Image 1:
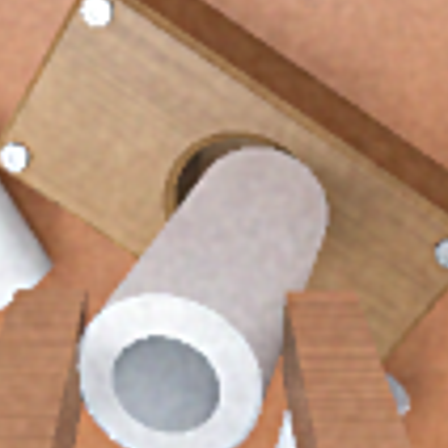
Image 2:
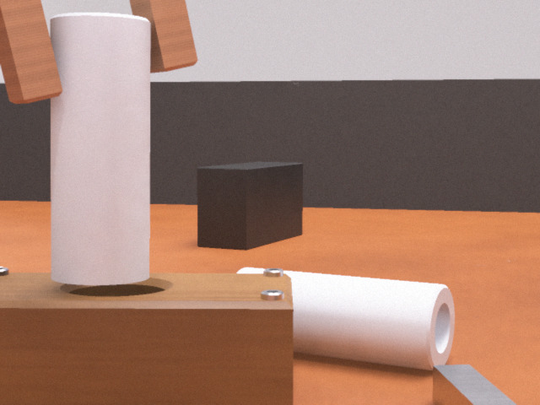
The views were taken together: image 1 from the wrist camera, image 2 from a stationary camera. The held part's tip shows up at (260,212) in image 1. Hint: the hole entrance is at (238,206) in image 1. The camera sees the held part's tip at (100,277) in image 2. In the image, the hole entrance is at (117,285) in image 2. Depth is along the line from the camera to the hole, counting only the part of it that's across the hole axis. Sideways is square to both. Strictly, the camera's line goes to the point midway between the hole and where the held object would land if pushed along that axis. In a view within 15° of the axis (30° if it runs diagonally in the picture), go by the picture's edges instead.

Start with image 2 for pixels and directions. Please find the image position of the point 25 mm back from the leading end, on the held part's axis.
(100,188)
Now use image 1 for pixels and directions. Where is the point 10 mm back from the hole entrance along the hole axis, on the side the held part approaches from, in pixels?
(229,223)
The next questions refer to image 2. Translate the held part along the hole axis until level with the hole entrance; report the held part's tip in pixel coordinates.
(100,287)
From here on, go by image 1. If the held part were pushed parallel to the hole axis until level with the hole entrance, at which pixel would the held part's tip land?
(262,207)
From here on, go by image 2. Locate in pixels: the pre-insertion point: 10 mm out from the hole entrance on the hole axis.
(116,251)
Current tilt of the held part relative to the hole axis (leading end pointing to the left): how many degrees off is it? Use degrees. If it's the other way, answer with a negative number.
1
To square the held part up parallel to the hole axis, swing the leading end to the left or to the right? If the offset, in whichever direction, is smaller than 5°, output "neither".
neither
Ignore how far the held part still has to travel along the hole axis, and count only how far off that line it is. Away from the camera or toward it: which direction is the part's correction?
Away from the camera.
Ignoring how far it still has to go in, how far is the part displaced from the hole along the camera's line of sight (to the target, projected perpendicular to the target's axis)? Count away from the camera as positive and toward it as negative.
-1.9 mm
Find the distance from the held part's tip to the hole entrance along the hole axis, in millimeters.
2.9
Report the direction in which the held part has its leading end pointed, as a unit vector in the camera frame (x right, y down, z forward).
[-0.01, 1.00, 0.07]
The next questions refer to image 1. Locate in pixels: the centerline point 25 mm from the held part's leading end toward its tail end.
(234,259)
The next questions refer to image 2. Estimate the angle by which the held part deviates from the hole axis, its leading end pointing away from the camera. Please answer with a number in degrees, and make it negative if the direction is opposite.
-1
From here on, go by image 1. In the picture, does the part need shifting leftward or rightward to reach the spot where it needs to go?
It needs shifting leftward.
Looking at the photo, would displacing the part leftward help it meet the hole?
Yes
